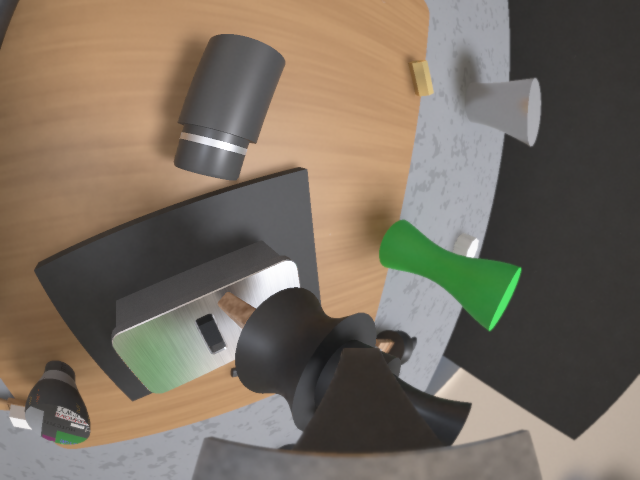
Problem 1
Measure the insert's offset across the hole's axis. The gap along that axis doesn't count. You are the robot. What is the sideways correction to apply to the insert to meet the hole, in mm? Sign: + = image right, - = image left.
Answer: -12.5 mm

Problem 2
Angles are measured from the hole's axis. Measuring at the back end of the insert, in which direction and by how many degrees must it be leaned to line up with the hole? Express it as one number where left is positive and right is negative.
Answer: +15°

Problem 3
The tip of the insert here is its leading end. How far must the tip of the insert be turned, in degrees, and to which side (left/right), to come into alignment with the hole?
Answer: 15 degrees, right

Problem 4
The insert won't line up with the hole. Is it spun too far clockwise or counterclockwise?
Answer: It's spun 18° too far counterclockwise.

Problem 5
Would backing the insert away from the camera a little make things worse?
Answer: No

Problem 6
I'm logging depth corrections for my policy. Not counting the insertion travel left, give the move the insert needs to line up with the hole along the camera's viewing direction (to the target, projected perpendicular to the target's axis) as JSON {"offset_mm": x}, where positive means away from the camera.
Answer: {"offset_mm": 10.7}

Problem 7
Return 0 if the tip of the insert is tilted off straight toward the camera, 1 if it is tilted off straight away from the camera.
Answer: 1

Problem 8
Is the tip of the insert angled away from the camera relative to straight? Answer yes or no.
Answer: yes

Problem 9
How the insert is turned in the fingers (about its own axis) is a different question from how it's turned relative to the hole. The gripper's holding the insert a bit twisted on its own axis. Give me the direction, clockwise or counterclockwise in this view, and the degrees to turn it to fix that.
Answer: Clockwise, 18°

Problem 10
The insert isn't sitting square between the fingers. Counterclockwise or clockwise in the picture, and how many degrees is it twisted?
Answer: Counterclockwise, 18°
